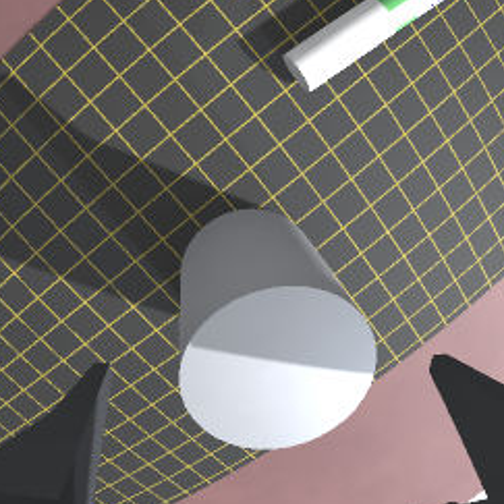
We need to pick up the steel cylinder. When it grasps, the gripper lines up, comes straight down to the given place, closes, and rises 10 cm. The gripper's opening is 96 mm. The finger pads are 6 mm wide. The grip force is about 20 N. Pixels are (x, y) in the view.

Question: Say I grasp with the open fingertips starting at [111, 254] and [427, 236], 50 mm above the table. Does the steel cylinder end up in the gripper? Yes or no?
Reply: No
